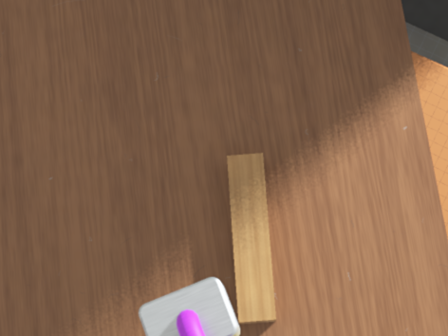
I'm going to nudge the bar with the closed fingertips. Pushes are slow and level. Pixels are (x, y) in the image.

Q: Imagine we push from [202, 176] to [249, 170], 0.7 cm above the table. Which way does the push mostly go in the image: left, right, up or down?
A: right

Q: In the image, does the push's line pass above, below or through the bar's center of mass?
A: Above it

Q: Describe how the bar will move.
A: It slides, and turns clockwise by about 20° (seen from above).
